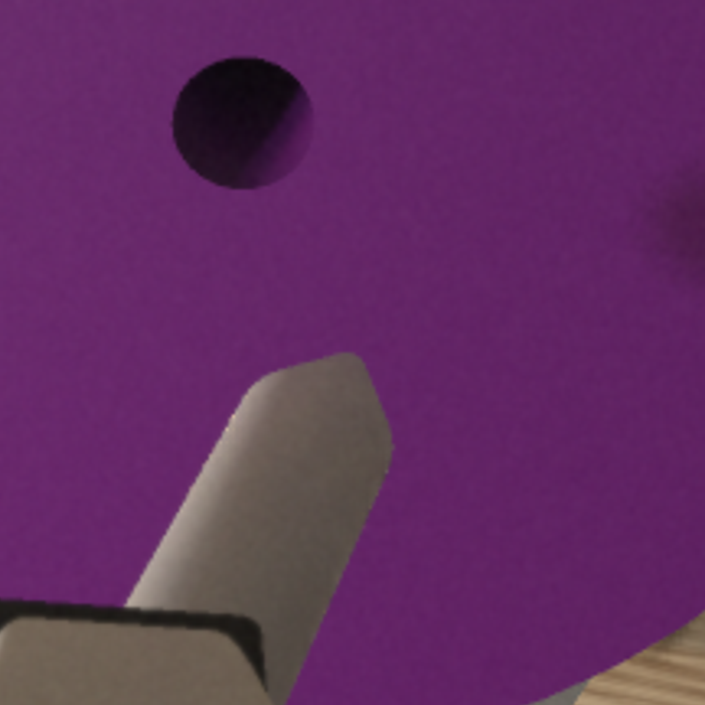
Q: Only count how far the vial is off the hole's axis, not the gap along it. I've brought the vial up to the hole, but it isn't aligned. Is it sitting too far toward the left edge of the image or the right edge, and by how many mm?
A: The right edge, 10 mm
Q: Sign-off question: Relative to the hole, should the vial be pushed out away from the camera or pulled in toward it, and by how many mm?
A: In toward the camera, 1 mm
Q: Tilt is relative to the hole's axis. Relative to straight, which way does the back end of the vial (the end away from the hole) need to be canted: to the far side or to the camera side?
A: Far side
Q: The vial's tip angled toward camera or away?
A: away
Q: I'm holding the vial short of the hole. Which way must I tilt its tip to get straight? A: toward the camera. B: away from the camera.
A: A
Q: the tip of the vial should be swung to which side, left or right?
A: left
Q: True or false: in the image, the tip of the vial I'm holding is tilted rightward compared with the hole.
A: True
